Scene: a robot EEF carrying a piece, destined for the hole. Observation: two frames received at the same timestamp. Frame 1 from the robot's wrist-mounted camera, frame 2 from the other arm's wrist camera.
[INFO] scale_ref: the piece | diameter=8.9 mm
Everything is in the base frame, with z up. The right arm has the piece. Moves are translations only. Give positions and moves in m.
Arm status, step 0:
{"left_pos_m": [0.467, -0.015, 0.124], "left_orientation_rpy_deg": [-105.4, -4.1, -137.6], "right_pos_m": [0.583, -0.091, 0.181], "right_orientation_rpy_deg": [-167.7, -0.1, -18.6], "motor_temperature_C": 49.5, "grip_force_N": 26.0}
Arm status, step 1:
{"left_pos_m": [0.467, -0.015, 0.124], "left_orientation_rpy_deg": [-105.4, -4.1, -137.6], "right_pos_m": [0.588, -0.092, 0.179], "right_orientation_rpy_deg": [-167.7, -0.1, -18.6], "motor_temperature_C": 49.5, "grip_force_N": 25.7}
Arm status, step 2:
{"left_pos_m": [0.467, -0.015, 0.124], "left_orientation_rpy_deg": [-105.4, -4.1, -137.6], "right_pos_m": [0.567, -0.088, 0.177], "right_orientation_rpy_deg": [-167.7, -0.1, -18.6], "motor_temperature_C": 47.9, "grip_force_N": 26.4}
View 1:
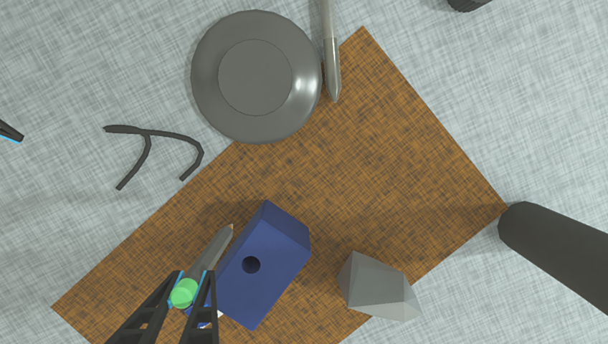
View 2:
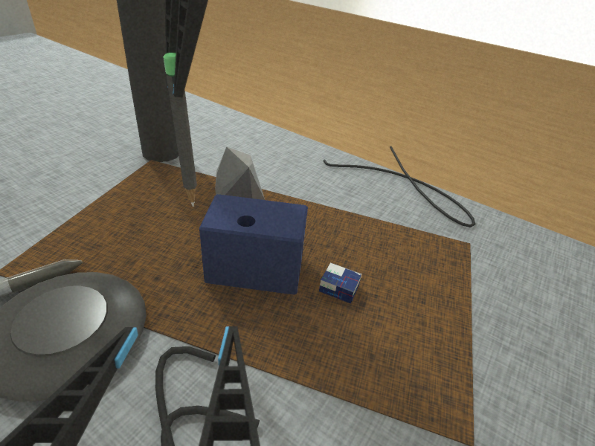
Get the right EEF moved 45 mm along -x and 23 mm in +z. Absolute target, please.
[0.522, -0.088, 0.200]

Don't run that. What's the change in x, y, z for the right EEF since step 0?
[-0.016, 0.003, -0.004]
